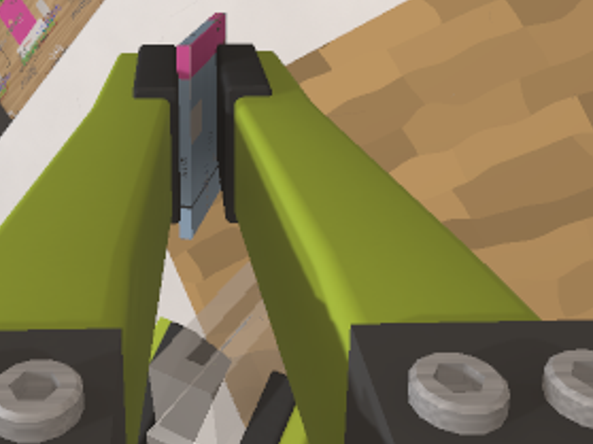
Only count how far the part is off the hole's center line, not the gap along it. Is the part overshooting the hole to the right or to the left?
left

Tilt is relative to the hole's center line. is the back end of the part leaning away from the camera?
yes

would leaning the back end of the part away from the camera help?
no

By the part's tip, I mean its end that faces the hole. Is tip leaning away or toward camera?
toward

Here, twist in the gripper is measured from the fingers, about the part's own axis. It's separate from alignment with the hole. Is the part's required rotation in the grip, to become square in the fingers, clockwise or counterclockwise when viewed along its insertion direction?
Counterclockwise

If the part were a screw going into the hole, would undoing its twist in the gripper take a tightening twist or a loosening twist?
It would take a loosening twist of 17 degrees.

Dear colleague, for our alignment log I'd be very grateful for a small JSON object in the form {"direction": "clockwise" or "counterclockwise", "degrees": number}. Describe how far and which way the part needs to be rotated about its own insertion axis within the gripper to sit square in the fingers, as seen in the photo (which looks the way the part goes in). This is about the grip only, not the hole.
{"direction": "counterclockwise", "degrees": 17}

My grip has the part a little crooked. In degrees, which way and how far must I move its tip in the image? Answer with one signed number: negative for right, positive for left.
-5°

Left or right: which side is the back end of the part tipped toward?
Right

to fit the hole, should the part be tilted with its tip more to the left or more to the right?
right

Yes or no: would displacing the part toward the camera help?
No

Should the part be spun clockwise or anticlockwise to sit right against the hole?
clockwise
